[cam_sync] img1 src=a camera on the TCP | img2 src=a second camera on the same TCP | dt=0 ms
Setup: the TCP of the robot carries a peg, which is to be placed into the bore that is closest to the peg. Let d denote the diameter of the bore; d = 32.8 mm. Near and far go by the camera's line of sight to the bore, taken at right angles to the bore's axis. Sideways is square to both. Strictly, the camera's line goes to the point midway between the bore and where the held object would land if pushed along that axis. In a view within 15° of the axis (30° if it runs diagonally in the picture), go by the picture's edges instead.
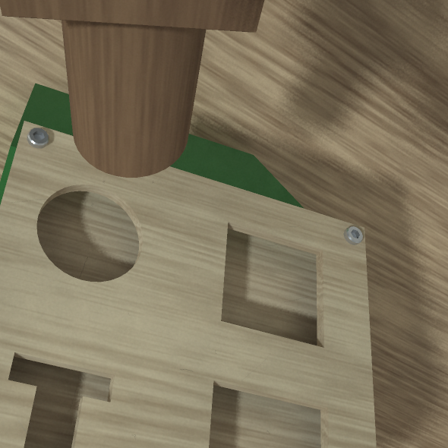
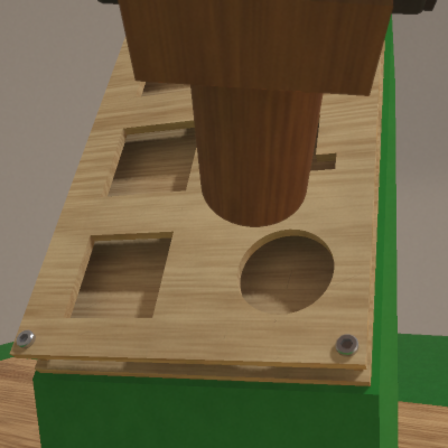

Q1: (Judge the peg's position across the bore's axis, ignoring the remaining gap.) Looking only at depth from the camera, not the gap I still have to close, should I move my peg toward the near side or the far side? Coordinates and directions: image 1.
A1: Toward the near side.

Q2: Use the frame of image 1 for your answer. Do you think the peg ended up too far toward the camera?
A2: No

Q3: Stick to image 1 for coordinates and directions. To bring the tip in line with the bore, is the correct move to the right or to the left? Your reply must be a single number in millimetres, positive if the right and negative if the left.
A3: +2.4

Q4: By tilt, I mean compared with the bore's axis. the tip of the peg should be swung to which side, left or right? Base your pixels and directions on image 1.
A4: left
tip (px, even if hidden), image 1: (130, 135)
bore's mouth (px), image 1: (91, 231)
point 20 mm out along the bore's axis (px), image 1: (109, 197)
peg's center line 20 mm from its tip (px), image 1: (132, 71)
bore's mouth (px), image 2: (284, 270)
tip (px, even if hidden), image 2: (254, 188)
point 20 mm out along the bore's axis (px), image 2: (269, 234)
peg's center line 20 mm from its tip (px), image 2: (255, 130)
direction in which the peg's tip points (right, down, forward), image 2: [-0.02, 0.45, 0.89]
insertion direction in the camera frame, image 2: [0.26, 0.46, 0.85]
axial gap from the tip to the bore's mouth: 43.8 mm
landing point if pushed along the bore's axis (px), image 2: (289, 276)
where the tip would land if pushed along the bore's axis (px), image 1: (86, 223)

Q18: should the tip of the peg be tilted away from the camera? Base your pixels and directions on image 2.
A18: no

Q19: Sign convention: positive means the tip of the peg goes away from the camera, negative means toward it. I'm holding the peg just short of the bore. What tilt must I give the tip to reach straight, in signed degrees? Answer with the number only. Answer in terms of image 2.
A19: -7
